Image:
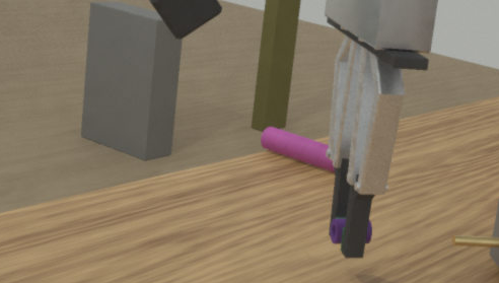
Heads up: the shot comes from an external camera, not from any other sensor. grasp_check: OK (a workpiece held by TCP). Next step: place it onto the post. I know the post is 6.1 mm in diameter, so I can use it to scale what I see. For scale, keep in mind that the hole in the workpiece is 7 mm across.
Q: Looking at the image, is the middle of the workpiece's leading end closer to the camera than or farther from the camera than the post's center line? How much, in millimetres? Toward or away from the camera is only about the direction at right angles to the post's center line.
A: farther, 3 mm
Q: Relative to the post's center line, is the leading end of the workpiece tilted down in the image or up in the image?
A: up
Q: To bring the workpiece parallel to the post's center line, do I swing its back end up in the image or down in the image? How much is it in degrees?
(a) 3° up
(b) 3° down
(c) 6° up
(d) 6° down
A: a
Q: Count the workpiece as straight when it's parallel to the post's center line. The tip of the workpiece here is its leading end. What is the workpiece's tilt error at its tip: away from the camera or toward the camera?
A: The tip is off by 6° away from the camera.
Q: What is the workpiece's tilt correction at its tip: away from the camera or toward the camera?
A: The tip needs 6° toward the camera.
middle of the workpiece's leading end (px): [368, 231]
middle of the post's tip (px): [453, 240]
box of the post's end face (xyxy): [452, 235, 455, 245]
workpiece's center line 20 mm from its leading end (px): [335, 231]
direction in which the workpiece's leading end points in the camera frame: [0.93, 0.05, 0.36]
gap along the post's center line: 52 mm
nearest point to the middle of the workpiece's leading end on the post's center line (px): [369, 235]
